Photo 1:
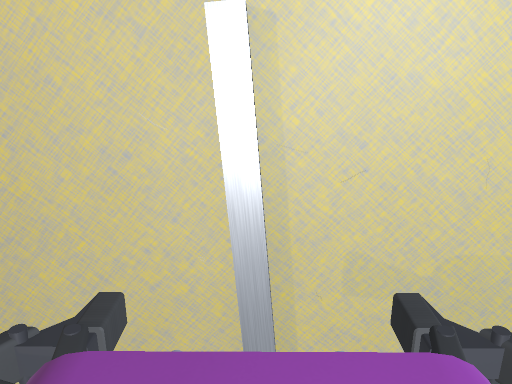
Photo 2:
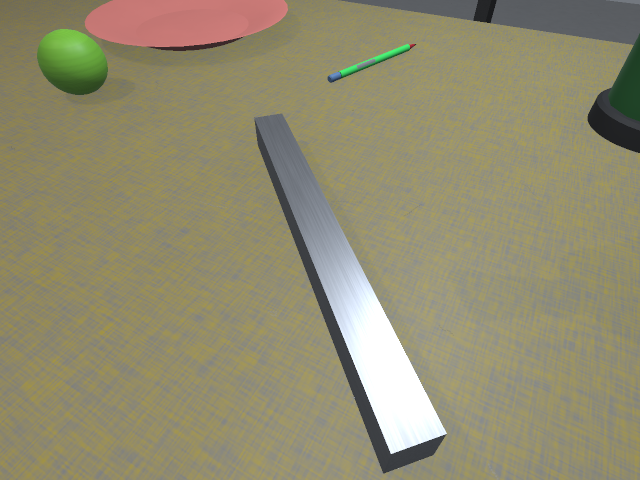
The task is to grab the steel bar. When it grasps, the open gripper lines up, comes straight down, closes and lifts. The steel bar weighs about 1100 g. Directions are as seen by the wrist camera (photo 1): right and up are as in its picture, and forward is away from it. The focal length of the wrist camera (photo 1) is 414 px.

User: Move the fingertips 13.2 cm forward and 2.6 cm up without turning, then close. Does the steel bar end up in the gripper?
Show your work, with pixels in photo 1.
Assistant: Open fingertips: (189, 211) and (324, 212)
Their height above the table: 1.6 cm
Way in: clear.
The fingers overlap it by 0.9 cm from their tips.
Width at the pads: 2.2 cm
Once gripped, the pads press on it head-on.
Weight: about 1100 g
Center of mass: (246, 211), 0.0 cm horizontally from the middle of where it's gripped
The pads can hold that.
Answer: Yes

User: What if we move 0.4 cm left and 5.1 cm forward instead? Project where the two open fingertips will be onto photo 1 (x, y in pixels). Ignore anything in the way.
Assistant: (153, 276) and (346, 277)

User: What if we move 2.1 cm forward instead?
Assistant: (143, 292) and (373, 293)
